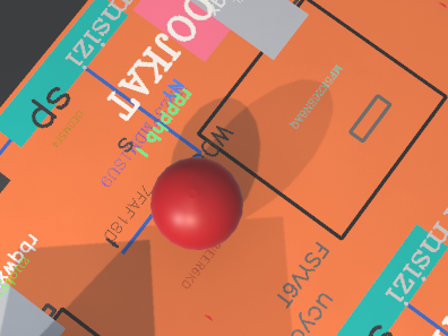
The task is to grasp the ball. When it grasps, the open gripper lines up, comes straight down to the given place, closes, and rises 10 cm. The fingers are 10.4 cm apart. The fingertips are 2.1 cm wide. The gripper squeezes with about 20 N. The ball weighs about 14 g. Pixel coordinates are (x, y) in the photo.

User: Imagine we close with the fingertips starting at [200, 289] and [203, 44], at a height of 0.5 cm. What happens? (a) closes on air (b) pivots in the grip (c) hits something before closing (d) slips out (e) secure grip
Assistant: e
